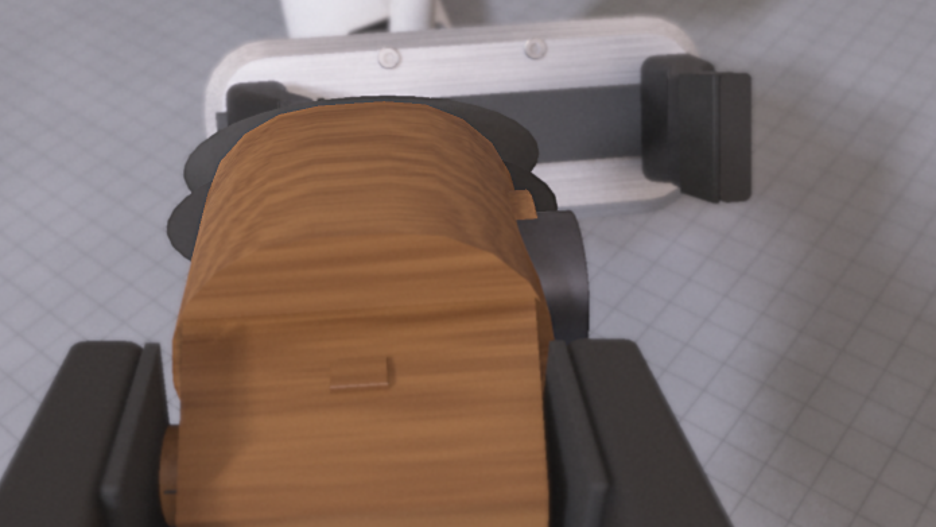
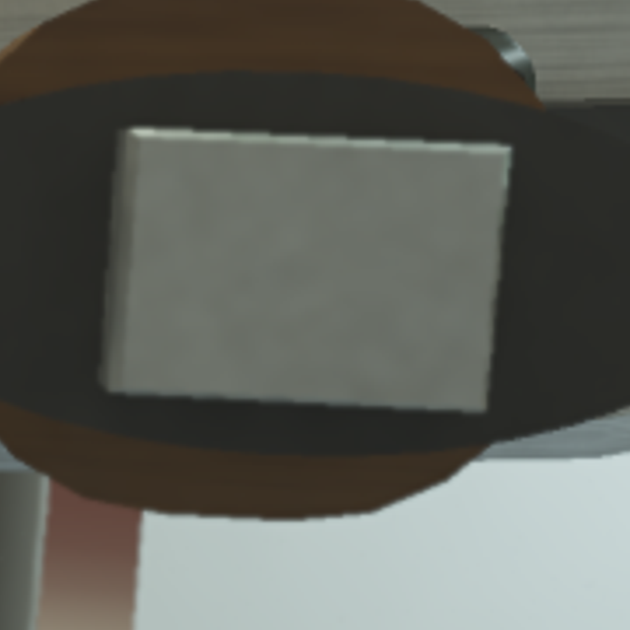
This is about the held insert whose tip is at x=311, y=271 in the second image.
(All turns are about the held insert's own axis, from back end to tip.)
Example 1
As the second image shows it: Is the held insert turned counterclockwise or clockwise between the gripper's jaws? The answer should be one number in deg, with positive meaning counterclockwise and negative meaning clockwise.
-4

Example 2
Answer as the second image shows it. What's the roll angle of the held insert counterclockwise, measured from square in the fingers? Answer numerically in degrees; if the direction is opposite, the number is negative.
-4
